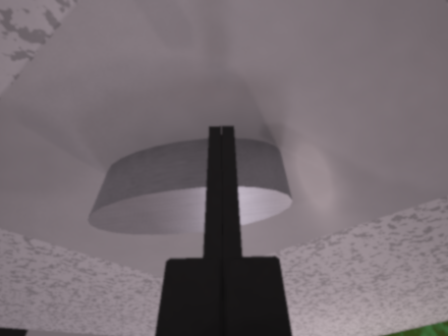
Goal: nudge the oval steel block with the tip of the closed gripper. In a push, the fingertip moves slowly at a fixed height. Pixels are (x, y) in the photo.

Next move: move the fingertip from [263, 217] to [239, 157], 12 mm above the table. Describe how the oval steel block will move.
It slides, and turns counterclockwise by about 35° (seen from above).
